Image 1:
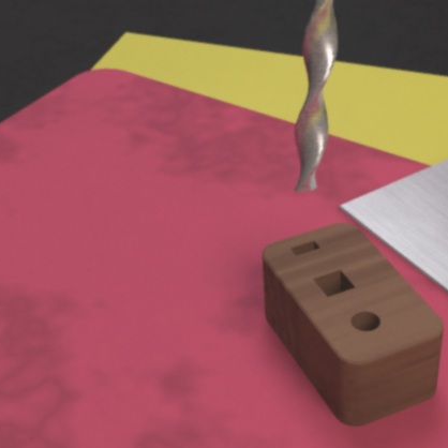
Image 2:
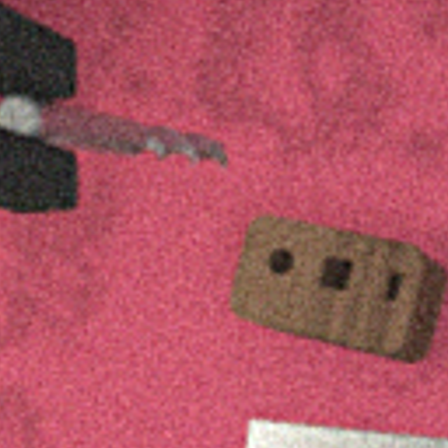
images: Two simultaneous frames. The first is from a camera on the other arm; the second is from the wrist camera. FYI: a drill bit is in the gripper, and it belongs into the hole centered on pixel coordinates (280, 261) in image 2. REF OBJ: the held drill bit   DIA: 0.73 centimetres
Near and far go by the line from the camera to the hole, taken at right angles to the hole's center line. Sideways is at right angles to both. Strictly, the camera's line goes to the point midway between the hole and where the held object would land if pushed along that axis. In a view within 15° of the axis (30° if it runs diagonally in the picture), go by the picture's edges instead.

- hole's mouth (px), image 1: (365, 321)
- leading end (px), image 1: (305, 188)
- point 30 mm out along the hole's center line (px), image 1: (369, 226)
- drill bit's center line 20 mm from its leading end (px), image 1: (314, 97)
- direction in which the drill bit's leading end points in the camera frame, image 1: [-0.12, 0.89, 0.44]
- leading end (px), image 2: (220, 154)
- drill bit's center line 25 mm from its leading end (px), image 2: (179, 147)
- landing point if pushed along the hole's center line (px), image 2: (298, 205)
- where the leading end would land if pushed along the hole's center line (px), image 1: (307, 339)

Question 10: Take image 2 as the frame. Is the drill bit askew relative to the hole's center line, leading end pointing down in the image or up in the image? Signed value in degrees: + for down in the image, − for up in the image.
-9

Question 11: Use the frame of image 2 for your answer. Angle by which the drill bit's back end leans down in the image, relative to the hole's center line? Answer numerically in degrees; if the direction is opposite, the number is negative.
9

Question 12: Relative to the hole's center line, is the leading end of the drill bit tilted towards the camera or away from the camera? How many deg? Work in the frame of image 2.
14 degrees away

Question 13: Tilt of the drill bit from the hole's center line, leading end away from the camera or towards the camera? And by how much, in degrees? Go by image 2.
14 degrees away
